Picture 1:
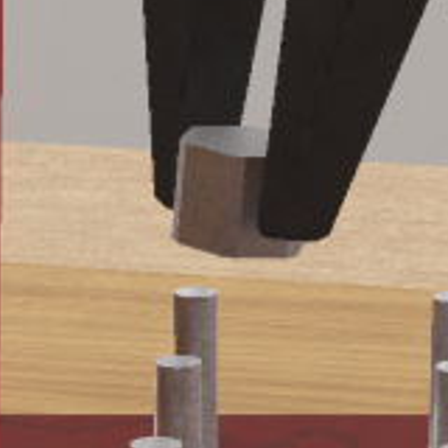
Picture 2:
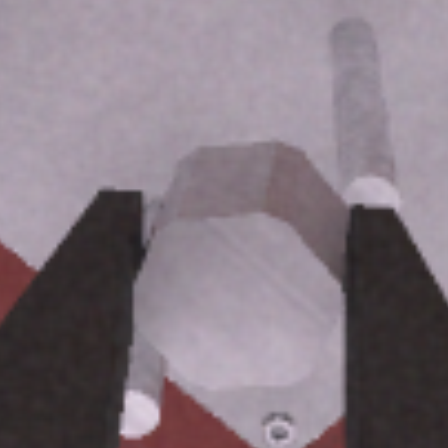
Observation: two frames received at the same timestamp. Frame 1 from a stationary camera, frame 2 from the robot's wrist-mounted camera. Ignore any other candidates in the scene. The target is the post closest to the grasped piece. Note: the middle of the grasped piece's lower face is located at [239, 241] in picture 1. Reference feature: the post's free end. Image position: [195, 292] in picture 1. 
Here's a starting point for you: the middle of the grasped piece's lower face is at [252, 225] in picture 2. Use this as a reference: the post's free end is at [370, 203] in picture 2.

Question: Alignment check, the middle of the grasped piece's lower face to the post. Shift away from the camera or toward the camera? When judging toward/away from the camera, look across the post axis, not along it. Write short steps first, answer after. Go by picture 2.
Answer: Picture 2: leading end at [252, 225], post at [370, 203]
Picture 1: leading end at [239, 241], post at [195, 292]
Let g be the gap along the axis, d the offset away from picture 2's camera, and s the offset to the right in picture 2
s ≈ -11.6 mm
In picture 2 it looks 0.8 mm out along the axis: 0.44 g + 0.9 d + 0.08 s = 0.8
In picture 1 it looks 6.8 mm out along the axis: 0.97 g + 0.17 d + 0.18 s = 6.8
Solving: g = 9.7 mm, d = -2.8 mm
Answer: away

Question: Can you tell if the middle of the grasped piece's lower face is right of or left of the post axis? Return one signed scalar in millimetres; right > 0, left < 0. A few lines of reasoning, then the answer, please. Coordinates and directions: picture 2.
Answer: Leading end at [252, 225], post at [370, 203]
Gap along the axis ≈ 9.6 mm
Pushed straight on, it lands at [254, 181]
Its miss has a component of 115.2 px left
Scale that way ≈ 9.97 px/mm
Offset = 115.2 / 9.97 = 11.6 mm
Answer: -11.6

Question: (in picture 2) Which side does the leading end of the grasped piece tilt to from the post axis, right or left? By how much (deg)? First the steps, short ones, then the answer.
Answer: Leading end at [252, 225]
10 mm back along its center line: [240, 280]
If it were straight, that would be at [249, 276]
The difference has a component of 9.5 px left
At about 11.32 px/mm, that's 9.5 / 11.32 = 0.8 mm
Its back end leans asin(0.8 / 10) = 5° that way, so its leading end points right
Answer: right, 5°
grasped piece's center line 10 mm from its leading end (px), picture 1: [246, 170]
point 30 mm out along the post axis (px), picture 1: [195, 79]
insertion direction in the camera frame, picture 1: [-0.02, 0.96, 0.28]
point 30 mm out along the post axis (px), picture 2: [387, 361]
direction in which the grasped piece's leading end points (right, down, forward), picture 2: [0.08, -0.53, 0.84]
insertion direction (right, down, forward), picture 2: [0.00, -0.49, 0.87]
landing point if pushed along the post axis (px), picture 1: [238, 310]

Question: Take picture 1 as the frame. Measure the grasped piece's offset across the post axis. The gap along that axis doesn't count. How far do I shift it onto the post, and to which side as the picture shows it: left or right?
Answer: 6.0 mm to the left

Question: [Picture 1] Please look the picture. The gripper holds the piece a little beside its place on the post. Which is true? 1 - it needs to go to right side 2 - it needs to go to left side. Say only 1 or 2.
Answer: 2
